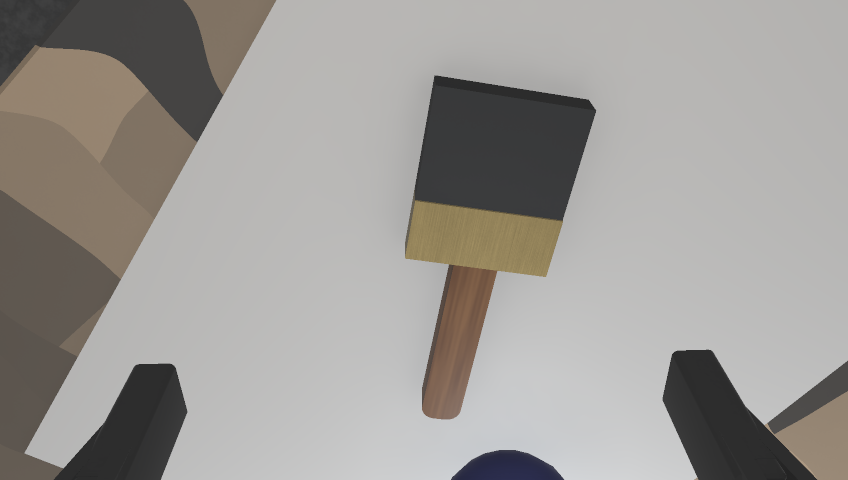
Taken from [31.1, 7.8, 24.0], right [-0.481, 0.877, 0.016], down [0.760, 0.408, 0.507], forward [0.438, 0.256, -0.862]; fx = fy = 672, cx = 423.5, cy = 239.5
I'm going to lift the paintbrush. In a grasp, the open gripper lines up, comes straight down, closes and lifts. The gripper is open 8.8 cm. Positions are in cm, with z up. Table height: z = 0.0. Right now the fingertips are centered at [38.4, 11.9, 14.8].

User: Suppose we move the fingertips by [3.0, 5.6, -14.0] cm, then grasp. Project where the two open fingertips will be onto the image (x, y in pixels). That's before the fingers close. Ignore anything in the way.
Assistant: [395, 244] and [613, 239]

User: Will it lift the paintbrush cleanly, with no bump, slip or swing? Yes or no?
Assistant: Yes

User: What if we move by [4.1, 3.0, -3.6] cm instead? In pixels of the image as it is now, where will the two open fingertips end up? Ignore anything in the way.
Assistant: [282, 435] and [613, 426]

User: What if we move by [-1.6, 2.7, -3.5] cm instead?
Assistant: [363, 277] and [751, 267]
